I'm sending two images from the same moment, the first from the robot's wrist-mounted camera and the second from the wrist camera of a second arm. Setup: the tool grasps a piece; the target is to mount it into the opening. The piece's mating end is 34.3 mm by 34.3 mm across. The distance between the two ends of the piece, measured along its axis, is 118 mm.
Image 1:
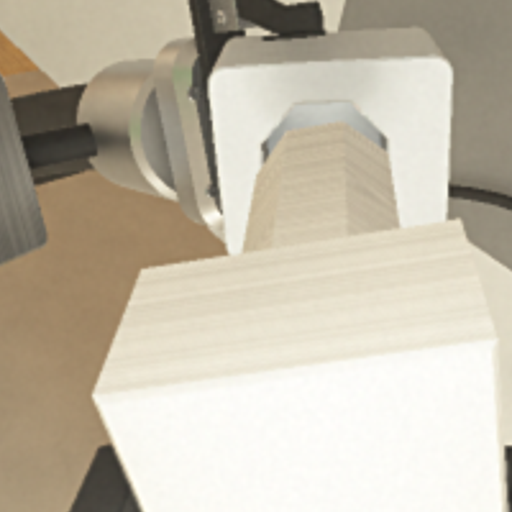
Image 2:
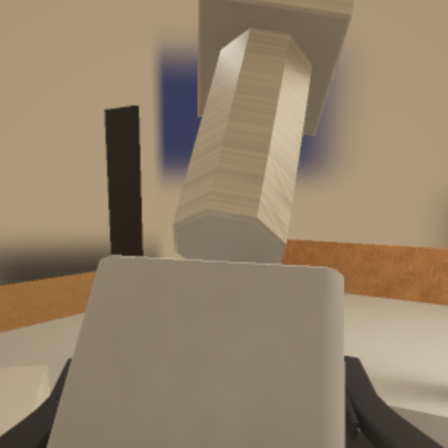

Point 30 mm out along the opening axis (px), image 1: [327, 204]
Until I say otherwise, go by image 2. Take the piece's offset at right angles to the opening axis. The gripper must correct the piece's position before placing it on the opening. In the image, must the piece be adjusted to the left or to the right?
To the right
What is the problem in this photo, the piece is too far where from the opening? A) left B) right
A
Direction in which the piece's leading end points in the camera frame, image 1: [0.02, -0.58, 0.81]
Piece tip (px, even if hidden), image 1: [326, 188]
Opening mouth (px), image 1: [325, 168]
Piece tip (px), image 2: [226, 250]
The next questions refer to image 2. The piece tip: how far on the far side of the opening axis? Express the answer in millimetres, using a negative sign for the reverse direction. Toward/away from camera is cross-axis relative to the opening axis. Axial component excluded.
0
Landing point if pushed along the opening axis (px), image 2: [217, 321]
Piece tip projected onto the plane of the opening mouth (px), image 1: [324, 158]
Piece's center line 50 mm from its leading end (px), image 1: [325, 283]
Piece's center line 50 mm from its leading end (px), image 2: [251, 133]
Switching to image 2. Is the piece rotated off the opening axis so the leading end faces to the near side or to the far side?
Far side
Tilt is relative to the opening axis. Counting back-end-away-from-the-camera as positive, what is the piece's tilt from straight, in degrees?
-2 degrees
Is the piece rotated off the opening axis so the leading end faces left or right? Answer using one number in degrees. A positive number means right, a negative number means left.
-4
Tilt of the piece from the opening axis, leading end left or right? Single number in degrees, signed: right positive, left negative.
-4
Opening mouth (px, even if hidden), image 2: [226, 322]
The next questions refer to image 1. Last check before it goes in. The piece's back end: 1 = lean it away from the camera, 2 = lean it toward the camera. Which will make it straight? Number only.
2
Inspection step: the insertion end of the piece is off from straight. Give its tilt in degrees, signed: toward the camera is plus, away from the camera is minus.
4°
